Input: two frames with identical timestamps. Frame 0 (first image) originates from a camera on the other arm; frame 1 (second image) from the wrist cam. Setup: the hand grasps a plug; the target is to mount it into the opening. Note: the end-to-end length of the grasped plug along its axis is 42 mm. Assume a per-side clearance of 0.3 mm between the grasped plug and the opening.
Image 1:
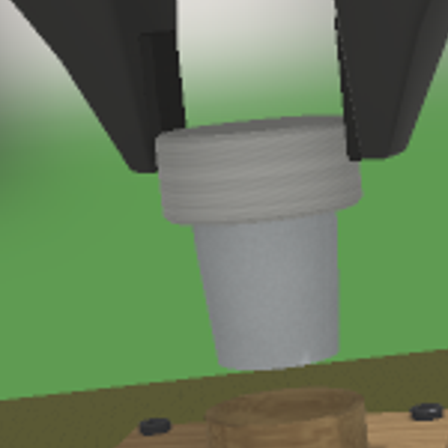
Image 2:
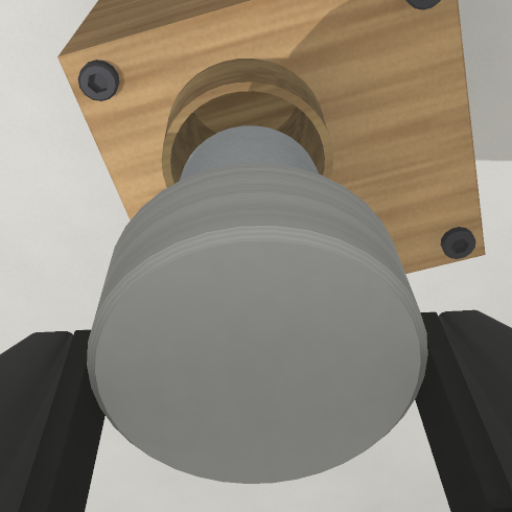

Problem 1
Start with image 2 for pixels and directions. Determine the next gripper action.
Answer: It's lined up and straight, so slide it straight in.
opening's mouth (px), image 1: (284, 406)
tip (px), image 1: (278, 355)
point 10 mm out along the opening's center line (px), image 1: (279, 352)
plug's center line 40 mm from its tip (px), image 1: (255, 134)
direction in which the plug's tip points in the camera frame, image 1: [0.09, 0.99, 0.14]
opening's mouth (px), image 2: (247, 165)
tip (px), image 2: (249, 191)
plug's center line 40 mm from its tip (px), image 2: (258, 366)
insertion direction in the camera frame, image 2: [-0.04, -0.54, 0.84]
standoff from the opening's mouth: 9 mm
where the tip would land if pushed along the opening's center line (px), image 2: (248, 164)
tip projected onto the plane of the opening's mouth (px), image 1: (283, 406)
